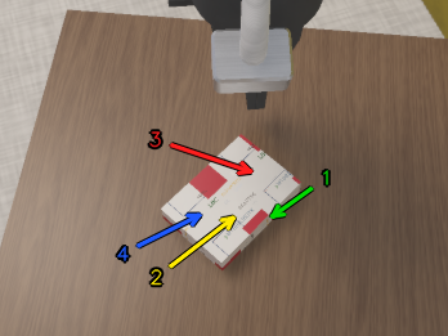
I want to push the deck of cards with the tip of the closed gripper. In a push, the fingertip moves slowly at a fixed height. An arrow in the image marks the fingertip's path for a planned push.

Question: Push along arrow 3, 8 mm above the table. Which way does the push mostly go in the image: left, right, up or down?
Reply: right

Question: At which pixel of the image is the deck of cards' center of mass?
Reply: (232, 200)

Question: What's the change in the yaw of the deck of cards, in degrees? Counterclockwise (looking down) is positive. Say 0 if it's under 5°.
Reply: -34
